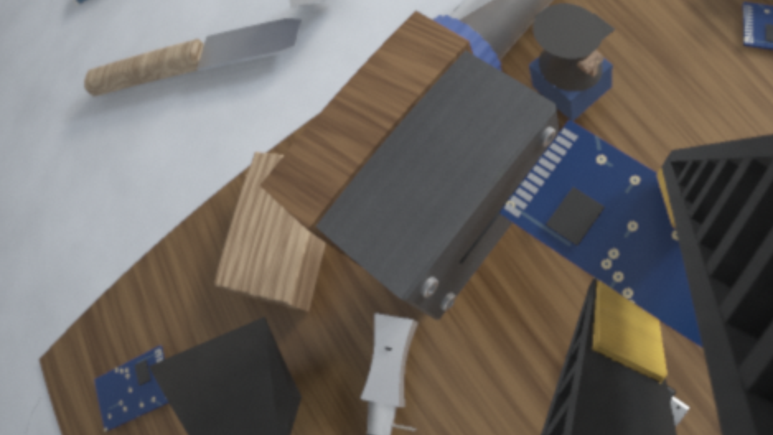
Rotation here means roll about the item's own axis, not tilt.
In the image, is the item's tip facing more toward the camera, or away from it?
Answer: Away

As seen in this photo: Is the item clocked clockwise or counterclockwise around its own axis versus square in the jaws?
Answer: Clockwise

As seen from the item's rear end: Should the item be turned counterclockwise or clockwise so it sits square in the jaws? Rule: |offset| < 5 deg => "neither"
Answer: Counterclockwise

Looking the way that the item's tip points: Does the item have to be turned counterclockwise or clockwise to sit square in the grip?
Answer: Counterclockwise
